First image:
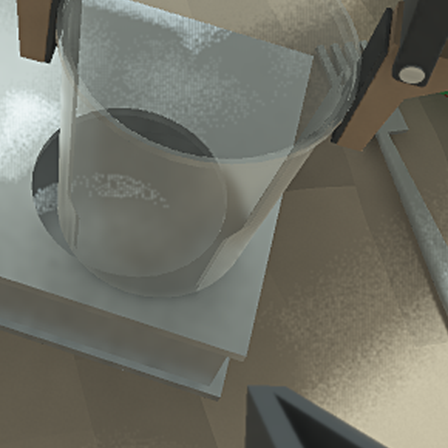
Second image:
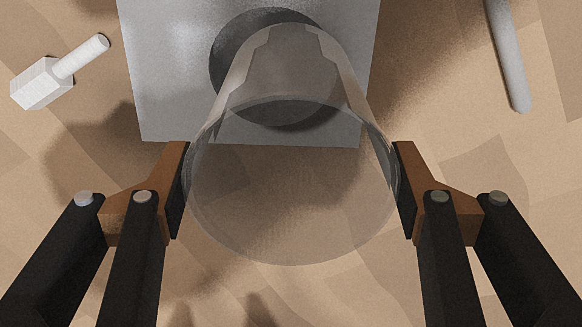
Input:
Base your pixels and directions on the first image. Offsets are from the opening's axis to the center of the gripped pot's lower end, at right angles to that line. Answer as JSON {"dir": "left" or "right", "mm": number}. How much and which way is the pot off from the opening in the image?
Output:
{"dir": "right", "mm": 7}
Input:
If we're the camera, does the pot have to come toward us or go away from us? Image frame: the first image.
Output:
away from us
